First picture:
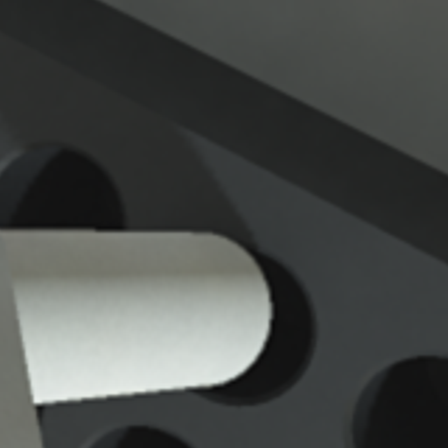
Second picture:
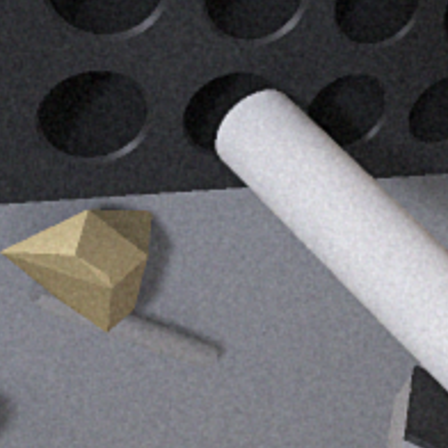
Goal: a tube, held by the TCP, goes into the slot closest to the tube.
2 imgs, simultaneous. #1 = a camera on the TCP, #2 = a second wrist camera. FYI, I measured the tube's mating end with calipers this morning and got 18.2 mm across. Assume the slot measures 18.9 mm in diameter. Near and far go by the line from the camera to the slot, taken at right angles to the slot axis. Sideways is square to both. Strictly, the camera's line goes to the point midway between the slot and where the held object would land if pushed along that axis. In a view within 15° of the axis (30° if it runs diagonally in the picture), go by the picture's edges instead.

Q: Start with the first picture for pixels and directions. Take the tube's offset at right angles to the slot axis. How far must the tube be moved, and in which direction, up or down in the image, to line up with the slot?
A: 3 mm down

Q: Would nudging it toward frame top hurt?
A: Yes

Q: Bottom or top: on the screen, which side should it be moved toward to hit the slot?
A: bottom

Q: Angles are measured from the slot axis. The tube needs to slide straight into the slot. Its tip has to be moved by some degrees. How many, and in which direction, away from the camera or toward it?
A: 6 degrees, away from the camera.

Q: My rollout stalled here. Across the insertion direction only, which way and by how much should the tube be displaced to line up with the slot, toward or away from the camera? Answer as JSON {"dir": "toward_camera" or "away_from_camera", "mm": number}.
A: {"dir": "toward_camera", "mm": 1}

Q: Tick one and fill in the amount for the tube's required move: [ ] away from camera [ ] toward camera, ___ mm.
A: Toward camera, 1 mm

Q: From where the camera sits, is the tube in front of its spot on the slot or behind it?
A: behind

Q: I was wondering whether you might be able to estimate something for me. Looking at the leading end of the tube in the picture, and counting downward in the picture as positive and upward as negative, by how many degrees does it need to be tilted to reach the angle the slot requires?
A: -13°
